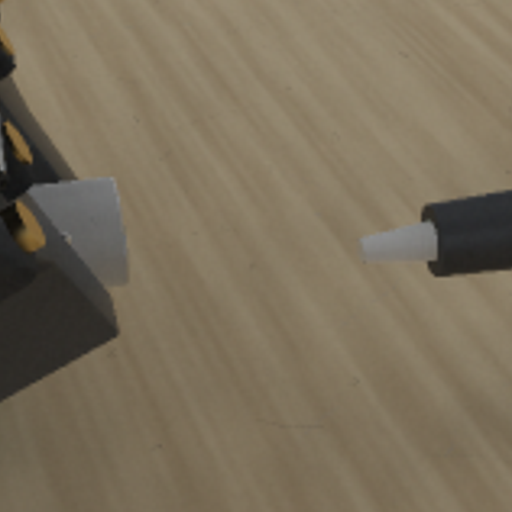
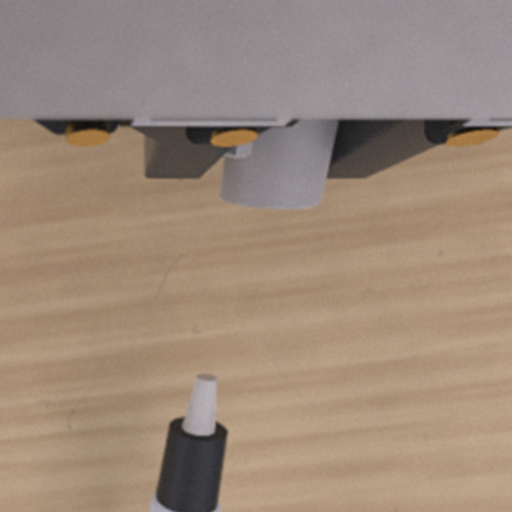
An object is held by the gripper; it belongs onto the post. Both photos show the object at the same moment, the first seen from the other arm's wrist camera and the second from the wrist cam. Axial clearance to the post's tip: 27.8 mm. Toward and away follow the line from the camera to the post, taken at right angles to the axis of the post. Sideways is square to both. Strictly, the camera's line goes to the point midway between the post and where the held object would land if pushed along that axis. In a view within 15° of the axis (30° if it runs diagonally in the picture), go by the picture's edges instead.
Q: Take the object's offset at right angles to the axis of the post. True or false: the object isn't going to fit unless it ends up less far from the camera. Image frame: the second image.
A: False
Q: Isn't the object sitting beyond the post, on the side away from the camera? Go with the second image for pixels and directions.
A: No
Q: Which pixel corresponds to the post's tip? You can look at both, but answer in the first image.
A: (360, 250)
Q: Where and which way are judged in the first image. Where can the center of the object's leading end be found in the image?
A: (121, 230)
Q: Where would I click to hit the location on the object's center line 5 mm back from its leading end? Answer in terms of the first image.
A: (76, 236)
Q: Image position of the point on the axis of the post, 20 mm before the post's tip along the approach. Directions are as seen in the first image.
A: (195, 274)
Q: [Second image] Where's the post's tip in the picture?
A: (206, 377)
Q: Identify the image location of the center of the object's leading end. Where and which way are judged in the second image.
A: (268, 200)
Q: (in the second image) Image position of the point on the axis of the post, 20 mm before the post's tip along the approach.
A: (228, 248)
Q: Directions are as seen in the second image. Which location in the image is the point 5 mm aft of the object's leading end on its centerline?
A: (275, 161)
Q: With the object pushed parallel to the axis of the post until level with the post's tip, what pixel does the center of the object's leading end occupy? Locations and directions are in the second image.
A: (232, 393)
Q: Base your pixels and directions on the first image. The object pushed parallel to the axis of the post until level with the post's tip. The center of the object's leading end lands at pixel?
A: (357, 199)
